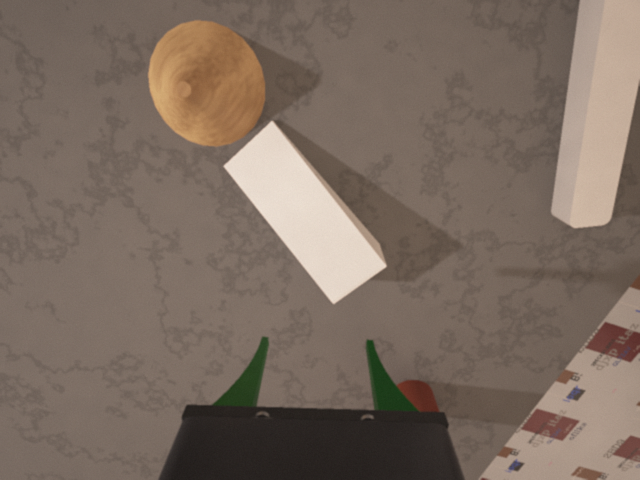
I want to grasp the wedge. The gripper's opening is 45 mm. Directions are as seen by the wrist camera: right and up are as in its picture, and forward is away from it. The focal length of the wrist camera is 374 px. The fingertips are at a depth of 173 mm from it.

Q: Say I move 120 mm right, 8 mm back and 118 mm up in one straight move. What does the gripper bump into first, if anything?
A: Nothing

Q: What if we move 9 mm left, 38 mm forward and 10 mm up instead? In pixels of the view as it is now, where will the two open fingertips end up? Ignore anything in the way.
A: (262, 305) and (342, 307)

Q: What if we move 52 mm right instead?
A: (381, 340) and (478, 343)

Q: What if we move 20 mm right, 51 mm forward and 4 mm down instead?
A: (314, 324) and (389, 326)
